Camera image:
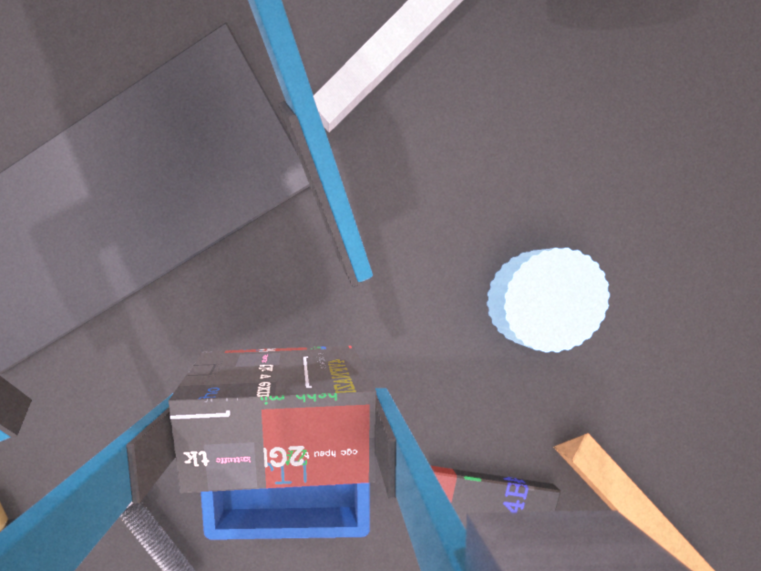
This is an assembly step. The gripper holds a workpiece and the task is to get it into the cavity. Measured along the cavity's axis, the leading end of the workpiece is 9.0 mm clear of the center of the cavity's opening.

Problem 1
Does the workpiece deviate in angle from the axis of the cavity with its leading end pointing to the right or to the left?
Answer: left

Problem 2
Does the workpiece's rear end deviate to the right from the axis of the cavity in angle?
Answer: yes

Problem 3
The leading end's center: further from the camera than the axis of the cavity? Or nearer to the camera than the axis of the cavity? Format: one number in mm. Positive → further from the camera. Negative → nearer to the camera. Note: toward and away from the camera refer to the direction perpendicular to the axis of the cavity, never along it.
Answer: -35.5

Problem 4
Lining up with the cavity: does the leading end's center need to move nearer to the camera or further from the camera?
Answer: further

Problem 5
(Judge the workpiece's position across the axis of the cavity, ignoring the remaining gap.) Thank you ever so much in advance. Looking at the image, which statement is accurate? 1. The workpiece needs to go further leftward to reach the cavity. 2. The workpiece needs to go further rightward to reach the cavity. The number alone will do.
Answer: 2

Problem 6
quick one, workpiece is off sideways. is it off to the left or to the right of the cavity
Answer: to the left

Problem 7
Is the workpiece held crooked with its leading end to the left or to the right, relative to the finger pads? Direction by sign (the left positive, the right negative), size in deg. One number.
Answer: 3.7

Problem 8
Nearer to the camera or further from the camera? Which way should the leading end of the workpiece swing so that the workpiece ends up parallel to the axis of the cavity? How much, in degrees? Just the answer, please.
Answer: further, 5.0 deg

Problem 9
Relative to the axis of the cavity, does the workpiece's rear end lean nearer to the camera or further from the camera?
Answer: further

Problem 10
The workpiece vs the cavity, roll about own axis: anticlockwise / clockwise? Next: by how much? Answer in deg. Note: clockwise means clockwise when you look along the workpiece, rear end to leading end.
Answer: 0.0 deg

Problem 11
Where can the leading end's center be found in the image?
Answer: (280, 383)

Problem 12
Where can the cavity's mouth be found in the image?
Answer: (284, 491)

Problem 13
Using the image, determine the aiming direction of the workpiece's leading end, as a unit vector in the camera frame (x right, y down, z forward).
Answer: [-0.06, -0.27, 0.96]

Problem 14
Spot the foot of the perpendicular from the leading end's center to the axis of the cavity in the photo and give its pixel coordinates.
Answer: (282, 506)

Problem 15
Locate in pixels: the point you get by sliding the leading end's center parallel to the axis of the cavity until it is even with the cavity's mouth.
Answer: (283, 376)
